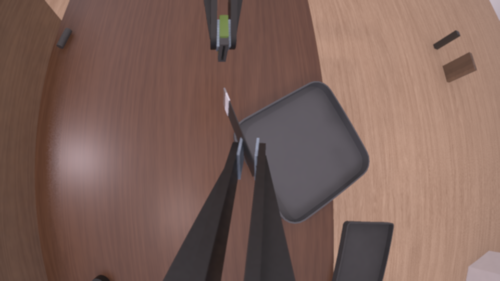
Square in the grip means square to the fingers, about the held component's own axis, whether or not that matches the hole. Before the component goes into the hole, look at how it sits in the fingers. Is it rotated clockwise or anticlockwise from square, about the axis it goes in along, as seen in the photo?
It's rotated clockwise from square.
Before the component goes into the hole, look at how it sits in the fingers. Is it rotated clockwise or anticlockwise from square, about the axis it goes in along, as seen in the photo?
It's rotated clockwise from square.
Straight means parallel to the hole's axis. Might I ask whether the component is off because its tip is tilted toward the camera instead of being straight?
No
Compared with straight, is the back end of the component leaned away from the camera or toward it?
Toward the camera
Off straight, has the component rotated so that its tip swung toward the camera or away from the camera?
Away from the camera
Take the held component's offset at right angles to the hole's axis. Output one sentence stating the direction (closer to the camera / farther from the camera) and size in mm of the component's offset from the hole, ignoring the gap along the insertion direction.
The component is 4.8 mm farther from the camera.
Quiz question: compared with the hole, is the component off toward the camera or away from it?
Away from it
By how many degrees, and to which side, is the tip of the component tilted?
16° to the left
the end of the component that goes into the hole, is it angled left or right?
left
